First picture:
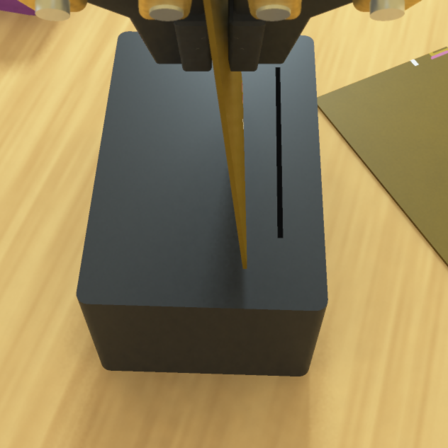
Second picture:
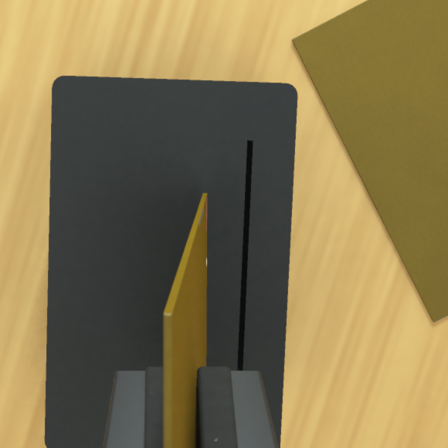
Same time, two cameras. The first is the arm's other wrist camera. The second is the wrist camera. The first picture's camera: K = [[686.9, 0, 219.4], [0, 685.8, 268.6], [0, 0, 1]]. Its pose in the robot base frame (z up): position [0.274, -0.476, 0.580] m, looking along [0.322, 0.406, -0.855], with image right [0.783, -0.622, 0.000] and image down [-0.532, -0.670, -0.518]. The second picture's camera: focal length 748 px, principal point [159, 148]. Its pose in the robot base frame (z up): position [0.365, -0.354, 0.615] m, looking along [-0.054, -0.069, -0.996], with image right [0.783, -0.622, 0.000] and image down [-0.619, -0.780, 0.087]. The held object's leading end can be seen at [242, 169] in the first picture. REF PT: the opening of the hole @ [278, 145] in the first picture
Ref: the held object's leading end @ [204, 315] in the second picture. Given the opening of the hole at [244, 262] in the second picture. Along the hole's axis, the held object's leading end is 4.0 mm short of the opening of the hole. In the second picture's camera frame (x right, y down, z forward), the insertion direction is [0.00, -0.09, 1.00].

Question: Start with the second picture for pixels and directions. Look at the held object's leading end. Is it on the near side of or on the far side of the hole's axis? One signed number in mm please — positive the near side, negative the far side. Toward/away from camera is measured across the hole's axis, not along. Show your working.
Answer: The second picture: leading end at [204, 315], hole at [244, 262]
The first picture: leading end at [242, 169], hole at [278, 145]
Let g be the gap along the axis, d the offset away from the second picture's camera, and s the offset to the right in the second picture
s ≈ -12.0 mm
In the second picture it looks 6.7 mm out along the axis: 0.26 g + 0.96 d + 0.13 s = 6.7
In the first picture it looks -6.2 mm out along the axis: 0.66 g - 0.68 d + 0.32 s = -6.2
Solving: g = 4.1 mm, d = 7.5 mm
=> -7.5

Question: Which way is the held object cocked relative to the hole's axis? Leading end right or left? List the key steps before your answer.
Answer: Leading end at [204, 315]
50 mm back along its center line: [189, 416]
If it were straight, that would be at [224, 418]
The difference has a component of 32.7 px left
At about 6.6 px/mm, that's 32.7 / 6.6 = 5.0 mm
Its tail end leans asin(5.0 / 50) = 6° that way, so its leading end points right
=> right

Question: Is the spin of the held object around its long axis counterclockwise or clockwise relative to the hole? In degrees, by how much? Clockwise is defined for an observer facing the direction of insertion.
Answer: 2° counterclockwise

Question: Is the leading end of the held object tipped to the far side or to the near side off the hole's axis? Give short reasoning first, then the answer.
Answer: Leading end at [204, 315]
50 mm back along its center line: [189, 416]
If it were straight, that would be at [224, 418]
The difference has a component of 11.4 px to the near side
At about 6.38 px/mm, that's 11.4 / 6.38 = 1.8 mm
Its tail end leans asin(1.8 / 50) = 2° that way, so its leading end points to the far side
=> far side
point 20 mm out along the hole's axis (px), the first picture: [285, 84]
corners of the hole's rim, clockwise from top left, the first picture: [275, 70], [280, 70], [283, 234], [277, 234]
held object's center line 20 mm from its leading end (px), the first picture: [235, 107]
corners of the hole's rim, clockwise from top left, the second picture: [247, 145], [252, 145], [242, 376], [236, 376]
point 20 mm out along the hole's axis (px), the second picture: [256, 287]
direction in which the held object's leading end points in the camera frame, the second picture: [0.10, -0.08, 0.99]
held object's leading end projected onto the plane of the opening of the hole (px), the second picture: [203, 310]
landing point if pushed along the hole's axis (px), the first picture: [242, 180]

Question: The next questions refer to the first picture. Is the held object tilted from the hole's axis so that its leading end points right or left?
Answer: right
